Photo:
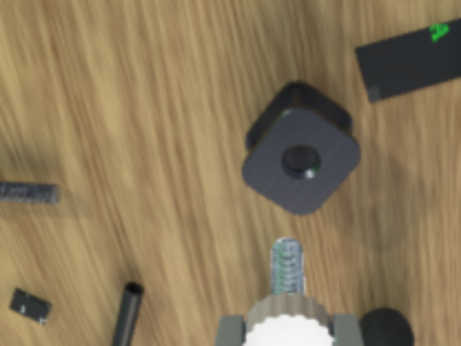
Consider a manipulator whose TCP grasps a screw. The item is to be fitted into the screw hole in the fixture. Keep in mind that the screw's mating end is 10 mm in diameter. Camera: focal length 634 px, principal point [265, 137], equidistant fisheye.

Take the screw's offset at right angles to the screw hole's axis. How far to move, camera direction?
6.7 mm toward the camera.
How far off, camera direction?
6.7 mm too far from the camera.
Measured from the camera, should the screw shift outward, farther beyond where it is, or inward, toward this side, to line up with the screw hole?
Inward
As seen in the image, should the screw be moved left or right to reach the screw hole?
Right
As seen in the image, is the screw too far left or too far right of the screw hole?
Too far left
